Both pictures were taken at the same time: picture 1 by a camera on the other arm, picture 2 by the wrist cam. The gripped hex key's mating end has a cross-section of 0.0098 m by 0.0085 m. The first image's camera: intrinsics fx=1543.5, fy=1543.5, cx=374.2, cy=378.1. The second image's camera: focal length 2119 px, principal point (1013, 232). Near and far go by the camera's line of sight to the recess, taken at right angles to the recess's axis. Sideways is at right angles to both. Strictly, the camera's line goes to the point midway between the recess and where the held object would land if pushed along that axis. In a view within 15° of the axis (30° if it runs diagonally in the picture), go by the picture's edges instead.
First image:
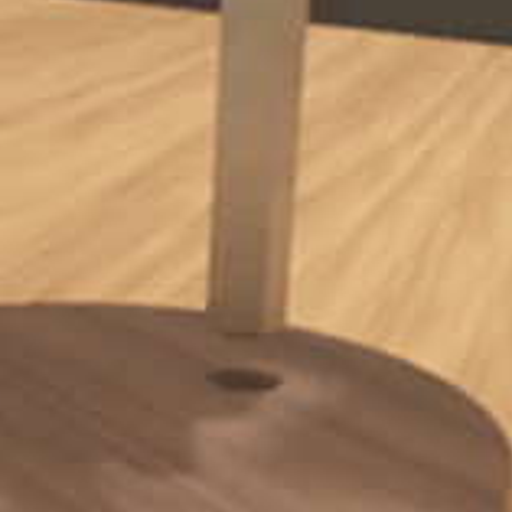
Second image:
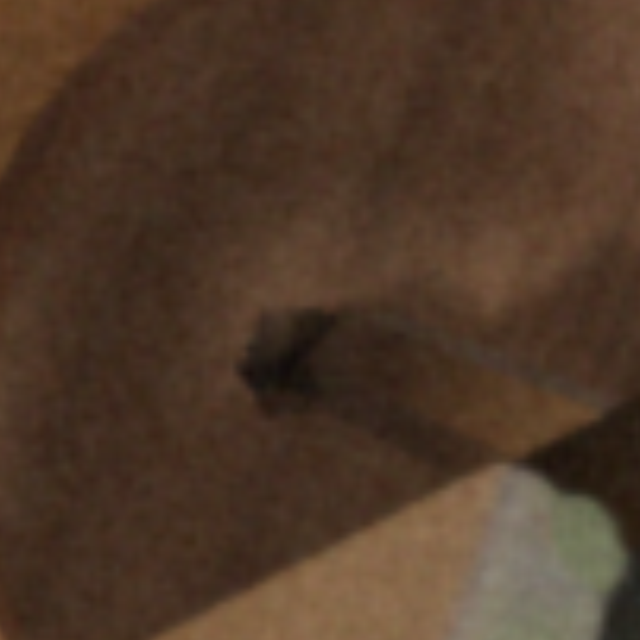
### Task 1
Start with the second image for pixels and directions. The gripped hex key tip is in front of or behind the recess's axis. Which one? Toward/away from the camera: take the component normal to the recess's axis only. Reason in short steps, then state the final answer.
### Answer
The second image: tip at (362, 363), recess at (298, 362)
The first image: tip at (245, 328), recess at (244, 377)
Let g be the gap along the axis, d the offset away from the second image's camera, and s the offset downward in the second image
s ≈ -1.9 mm
In the second image it looks 4.6 mm out along the axis: 0.4 g + 0.92 d + 0.01 s = 4.6
In the first image it looks 6.0 mm out along the axis: 0.94 g - 0.2 d + 0.26 s = 6.0
Solving: g = 7.3 mm, d = 1.8 mm
=> Behind
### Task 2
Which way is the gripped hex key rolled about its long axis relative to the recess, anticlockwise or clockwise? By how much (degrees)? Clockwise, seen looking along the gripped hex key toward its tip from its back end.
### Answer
Clockwise, 14 degrees
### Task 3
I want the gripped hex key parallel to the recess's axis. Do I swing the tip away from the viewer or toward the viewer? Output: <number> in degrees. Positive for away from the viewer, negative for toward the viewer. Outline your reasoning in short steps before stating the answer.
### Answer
Tip at (362, 363)
30 mm back along its center line: (531, 437)
If it were straight, that would be at (534, 430)
The difference has a component of 0.0 px away from the viewer
At about 12.5 px/mm, that's 0.0 / 12.5 = 0.0 mm
Its back end leans asin(0.0 / 30) = 0° that way
=> 0
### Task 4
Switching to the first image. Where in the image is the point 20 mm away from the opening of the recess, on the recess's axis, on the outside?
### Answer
(255, 220)
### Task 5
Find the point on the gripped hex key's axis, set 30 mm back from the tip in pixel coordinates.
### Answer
(260, 77)
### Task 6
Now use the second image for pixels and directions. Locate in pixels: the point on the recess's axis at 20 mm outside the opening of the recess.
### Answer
(398, 404)
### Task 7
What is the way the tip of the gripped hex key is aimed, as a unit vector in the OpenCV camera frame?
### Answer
[-0.63, -0.13, 0.77]
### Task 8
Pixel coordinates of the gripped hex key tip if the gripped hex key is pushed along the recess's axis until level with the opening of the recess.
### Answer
(328, 349)
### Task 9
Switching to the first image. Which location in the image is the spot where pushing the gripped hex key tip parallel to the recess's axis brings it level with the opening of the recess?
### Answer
(241, 385)
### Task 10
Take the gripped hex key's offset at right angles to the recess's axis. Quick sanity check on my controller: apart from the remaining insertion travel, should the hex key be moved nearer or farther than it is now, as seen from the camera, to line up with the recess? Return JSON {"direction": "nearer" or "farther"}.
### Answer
{"direction": "farther"}
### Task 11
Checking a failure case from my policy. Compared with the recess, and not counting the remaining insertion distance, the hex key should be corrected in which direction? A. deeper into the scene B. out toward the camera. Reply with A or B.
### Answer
A
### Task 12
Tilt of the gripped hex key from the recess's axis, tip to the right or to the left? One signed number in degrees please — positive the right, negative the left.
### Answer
1
